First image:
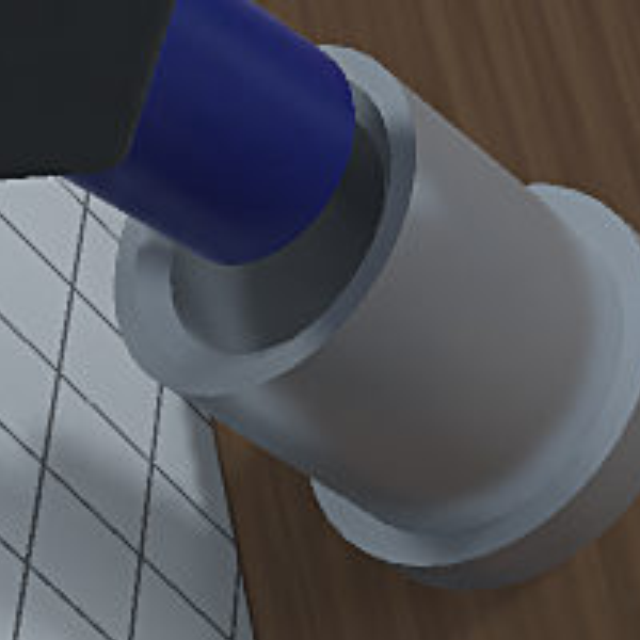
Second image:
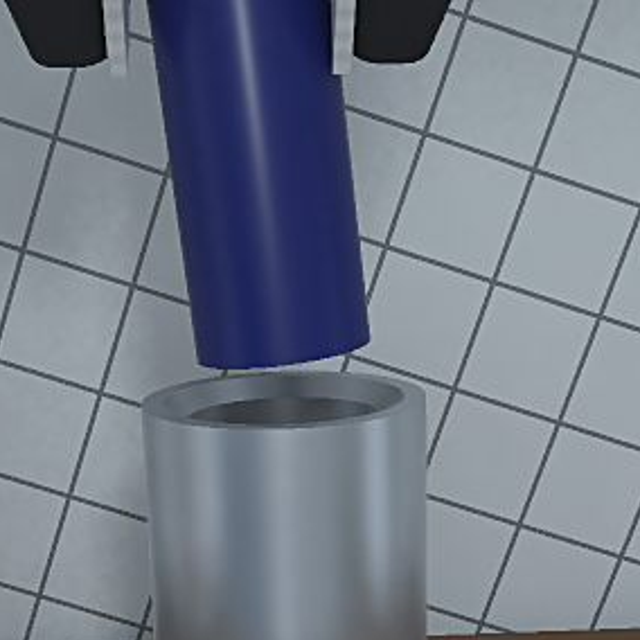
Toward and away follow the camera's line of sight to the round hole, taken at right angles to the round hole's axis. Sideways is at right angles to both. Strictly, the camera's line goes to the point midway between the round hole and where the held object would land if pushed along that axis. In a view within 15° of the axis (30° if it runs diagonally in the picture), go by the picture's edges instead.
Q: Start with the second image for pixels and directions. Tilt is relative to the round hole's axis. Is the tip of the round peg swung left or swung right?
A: It's swung right.
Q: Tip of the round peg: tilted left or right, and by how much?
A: Right by 5°
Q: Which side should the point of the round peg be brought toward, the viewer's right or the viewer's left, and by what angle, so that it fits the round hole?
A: The viewer's left, 5°
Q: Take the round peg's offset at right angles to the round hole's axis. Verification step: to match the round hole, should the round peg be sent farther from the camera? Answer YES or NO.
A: YES
